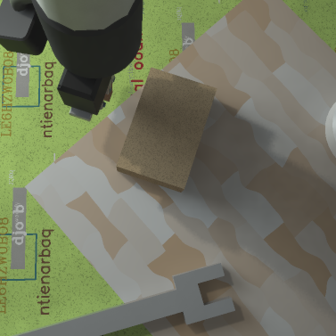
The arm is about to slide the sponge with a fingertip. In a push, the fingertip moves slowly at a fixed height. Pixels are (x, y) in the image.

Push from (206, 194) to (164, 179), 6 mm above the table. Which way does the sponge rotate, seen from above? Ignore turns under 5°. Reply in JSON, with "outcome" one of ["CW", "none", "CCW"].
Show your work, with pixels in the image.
In the image, it goes mostly left.
The center of mass is at (166, 130).
The push's line passes below the center of mass.
Pushing left, below the center of mass, turns it clockwise.
Answer: {"outcome": "CW"}
